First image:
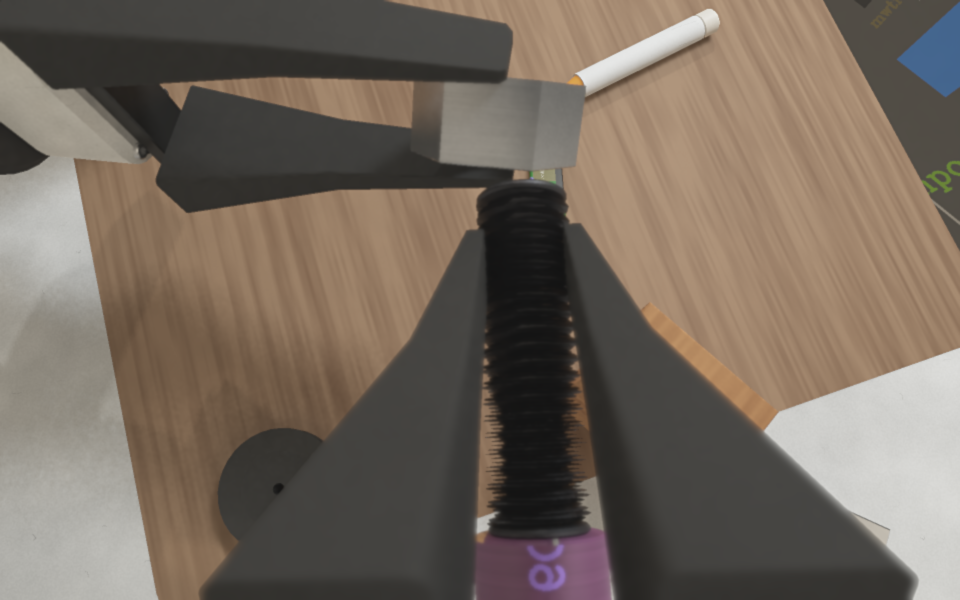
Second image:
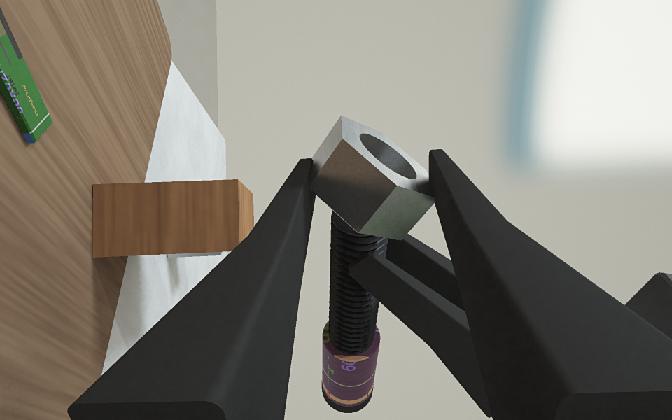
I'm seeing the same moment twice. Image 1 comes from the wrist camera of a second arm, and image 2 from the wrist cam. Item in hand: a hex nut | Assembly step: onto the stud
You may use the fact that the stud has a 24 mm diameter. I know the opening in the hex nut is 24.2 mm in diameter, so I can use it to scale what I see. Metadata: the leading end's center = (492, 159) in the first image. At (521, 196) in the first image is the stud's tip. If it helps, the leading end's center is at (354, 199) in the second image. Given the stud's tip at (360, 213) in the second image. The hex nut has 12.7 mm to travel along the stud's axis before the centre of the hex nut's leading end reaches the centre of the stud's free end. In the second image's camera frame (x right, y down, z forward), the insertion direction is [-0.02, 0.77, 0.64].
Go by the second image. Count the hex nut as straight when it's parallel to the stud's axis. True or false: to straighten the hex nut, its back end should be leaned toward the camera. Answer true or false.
true
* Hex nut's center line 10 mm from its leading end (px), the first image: (495, 120)

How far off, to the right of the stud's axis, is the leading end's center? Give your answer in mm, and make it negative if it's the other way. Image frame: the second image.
-3
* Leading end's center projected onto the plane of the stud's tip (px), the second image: (352, 225)
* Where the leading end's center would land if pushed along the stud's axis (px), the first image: (494, 203)
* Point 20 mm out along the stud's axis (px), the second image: (364, 171)
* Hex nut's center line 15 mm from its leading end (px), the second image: (379, 167)
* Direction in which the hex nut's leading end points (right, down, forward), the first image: [-0.08, 0.94, 0.32]
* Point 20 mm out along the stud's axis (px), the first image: (517, 126)

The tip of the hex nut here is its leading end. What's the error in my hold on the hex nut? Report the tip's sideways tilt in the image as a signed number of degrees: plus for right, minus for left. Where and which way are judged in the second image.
-31°

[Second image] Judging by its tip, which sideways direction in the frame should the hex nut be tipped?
Right

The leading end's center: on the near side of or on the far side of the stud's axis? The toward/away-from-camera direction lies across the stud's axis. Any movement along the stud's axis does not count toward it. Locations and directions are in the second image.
Near side

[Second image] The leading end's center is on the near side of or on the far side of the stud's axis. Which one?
Near side

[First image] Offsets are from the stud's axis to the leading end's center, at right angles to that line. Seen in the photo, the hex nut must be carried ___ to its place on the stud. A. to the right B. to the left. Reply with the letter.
A

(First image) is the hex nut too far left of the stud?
yes

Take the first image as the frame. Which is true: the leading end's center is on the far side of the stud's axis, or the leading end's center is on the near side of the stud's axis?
Far side

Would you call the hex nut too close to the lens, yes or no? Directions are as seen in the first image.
No
